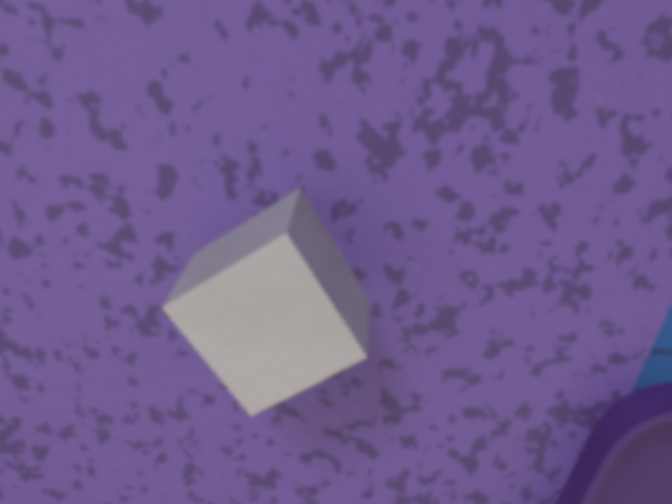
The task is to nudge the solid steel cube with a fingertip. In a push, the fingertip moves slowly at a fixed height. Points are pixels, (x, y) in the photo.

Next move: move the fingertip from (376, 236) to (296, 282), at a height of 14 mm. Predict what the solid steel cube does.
It slides along with almost no turn.

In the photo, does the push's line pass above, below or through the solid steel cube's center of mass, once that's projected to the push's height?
Through it

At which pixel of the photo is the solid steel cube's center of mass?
(275, 302)
